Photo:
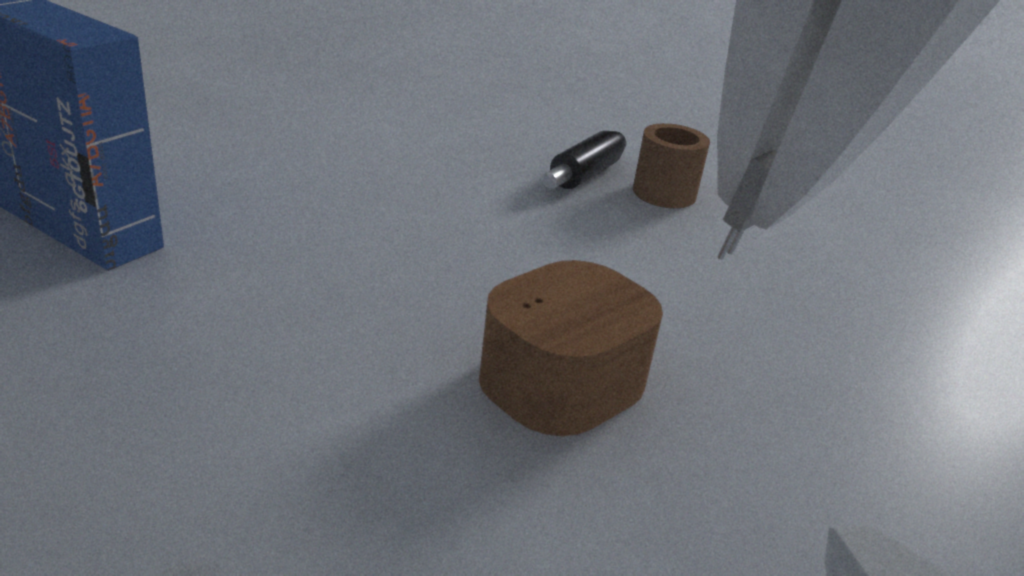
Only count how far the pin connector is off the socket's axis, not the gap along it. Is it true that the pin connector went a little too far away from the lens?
Yes

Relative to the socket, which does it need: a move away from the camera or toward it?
toward

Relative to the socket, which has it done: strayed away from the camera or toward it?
away

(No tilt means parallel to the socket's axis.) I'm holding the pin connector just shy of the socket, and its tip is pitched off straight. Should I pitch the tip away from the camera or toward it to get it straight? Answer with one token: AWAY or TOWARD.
TOWARD

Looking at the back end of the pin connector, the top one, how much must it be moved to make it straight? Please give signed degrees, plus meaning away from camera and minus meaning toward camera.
+7°

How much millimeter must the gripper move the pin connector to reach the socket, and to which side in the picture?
37 mm to the left

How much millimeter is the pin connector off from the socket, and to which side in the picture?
37 mm to the right

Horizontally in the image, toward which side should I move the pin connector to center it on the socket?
The left.

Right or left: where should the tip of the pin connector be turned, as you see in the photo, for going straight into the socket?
right
